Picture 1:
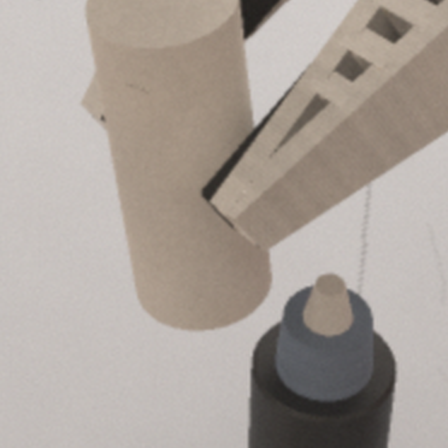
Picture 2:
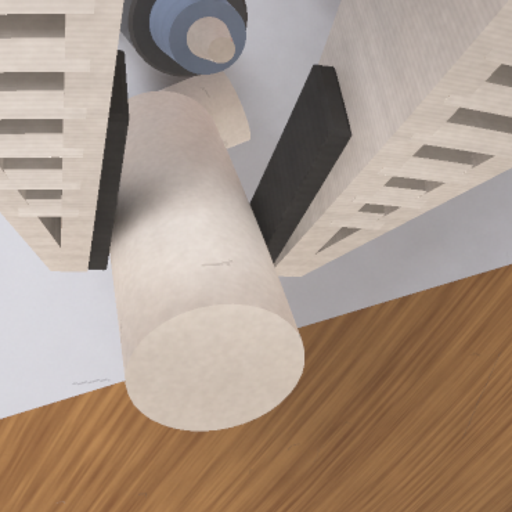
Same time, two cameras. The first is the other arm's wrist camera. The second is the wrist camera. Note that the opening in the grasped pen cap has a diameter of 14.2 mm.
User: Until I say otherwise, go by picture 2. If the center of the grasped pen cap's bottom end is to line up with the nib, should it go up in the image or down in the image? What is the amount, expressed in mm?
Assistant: 14.3 mm up

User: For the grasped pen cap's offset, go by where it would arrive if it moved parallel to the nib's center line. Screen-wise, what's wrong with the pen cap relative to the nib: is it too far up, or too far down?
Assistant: It's too far down on the screen.

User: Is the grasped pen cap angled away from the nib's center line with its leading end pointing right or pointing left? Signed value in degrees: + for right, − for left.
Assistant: +6

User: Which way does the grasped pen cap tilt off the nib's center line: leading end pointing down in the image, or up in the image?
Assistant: Up

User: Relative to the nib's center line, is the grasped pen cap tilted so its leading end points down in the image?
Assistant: No
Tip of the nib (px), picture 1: x=330, y=284
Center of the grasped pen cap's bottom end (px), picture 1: x=204, y=282
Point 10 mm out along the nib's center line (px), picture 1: x=334, y=231
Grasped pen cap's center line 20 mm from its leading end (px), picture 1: x=186, y=168
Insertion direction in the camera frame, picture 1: [0.02, 0.75, 0.66]
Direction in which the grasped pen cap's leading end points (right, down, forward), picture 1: [0.14, 0.78, 0.62]
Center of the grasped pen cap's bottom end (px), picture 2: x=157, y=145
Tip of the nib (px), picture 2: x=221, y=50
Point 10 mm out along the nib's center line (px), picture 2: x=246, y=73
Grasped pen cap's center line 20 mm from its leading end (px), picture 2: x=178, y=222
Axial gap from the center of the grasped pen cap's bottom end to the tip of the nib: 2.0 mm
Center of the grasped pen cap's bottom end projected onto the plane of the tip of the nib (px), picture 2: x=154, y=139
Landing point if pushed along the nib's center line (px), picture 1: x=203, y=293
